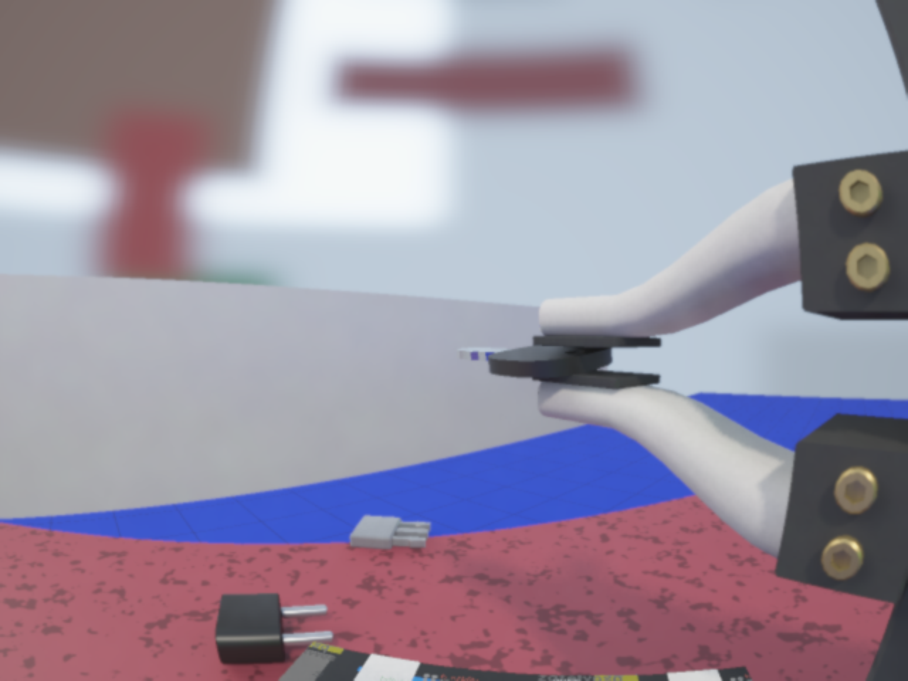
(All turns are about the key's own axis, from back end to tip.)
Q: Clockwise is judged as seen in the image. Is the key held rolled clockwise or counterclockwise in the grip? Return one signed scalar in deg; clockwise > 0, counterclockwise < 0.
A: -8
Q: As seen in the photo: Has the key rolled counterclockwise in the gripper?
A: Yes
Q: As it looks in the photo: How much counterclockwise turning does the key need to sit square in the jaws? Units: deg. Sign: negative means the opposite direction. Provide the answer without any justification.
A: -8
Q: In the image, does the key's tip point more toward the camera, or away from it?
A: Away
